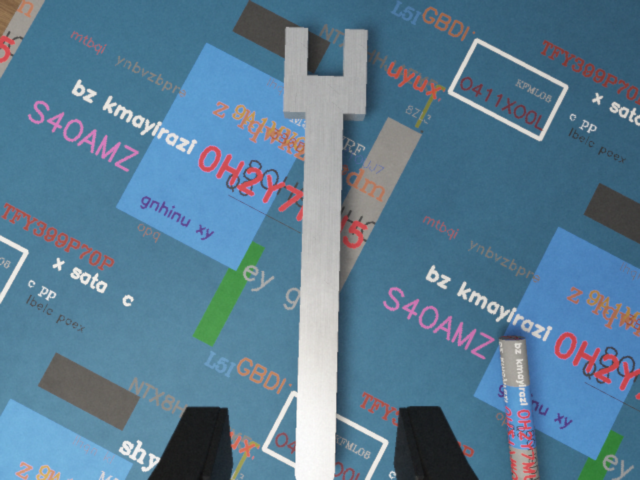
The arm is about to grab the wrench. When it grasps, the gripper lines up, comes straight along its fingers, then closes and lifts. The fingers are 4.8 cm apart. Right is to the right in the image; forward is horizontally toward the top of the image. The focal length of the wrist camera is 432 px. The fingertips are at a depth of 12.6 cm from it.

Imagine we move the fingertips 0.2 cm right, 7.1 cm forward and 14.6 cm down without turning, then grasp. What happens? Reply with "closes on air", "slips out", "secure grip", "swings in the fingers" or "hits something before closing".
secure grip

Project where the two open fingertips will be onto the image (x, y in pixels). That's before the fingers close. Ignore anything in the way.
(279, 227) and (355, 228)

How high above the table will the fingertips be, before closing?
1.4 cm

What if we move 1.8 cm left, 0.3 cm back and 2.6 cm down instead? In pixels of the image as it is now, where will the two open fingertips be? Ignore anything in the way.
(195, 412) and (332, 412)

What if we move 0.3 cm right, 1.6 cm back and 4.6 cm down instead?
(260, 428) and (381, 428)

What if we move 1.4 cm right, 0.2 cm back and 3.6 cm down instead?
(287, 401) and (415, 400)

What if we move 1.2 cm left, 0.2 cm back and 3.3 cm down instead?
(215, 403) and (346, 403)

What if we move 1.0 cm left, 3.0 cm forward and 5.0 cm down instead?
(230, 310) and (347, 310)

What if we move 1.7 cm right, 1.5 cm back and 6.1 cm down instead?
(297, 412) and (408, 412)

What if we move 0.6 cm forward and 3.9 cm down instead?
(251, 378) and (376, 378)
